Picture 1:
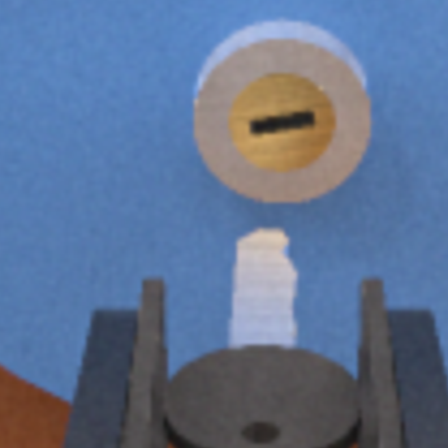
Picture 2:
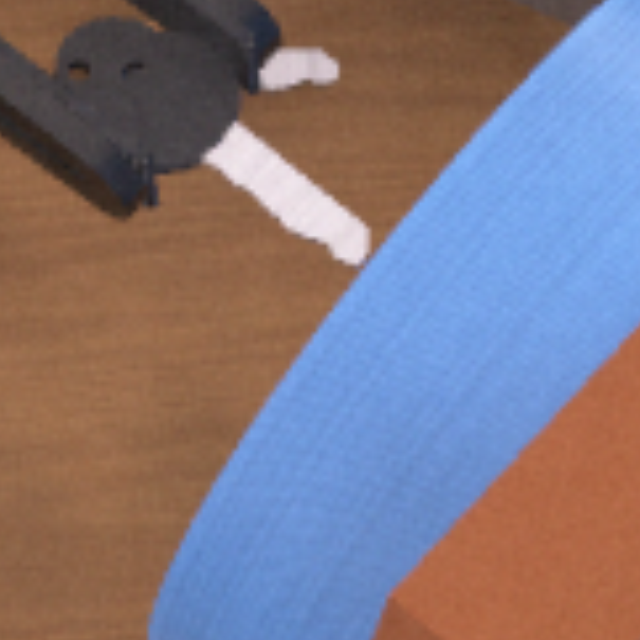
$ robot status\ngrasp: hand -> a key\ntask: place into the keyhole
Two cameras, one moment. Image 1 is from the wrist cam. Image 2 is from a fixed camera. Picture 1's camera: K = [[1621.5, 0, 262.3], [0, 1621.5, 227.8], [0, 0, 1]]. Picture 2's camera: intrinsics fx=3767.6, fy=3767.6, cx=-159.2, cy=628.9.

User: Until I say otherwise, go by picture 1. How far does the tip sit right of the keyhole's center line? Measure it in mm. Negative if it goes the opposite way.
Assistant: -1.6
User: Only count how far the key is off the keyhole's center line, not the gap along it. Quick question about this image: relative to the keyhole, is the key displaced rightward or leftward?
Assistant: It's displaced leftward.
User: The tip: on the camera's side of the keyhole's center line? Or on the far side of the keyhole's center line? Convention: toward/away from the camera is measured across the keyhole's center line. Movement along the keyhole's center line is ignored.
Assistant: far side
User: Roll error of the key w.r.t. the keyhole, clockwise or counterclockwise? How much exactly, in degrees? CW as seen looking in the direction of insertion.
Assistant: 10° clockwise
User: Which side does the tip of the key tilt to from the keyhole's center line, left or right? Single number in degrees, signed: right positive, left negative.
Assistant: 1
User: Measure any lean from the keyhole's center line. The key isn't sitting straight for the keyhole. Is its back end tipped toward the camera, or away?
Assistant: Away
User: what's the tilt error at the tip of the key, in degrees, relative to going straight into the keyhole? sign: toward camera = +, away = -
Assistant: +2°
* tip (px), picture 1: [270, 235]
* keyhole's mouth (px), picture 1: [282, 122]
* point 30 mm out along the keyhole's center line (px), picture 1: [283, 222]
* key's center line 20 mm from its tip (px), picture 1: [266, 316]
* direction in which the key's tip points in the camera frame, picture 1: [0.03, -0.48, 0.88]
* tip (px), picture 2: [363, 260]
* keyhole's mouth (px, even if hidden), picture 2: [417, 291]
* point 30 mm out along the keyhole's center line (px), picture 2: [259, 166]
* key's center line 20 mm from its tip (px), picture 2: [262, 179]
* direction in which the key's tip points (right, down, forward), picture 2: [0.72, 0.64, -0.27]
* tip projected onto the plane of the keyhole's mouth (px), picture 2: [421, 307]
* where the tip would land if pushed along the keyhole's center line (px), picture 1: [270, 198]
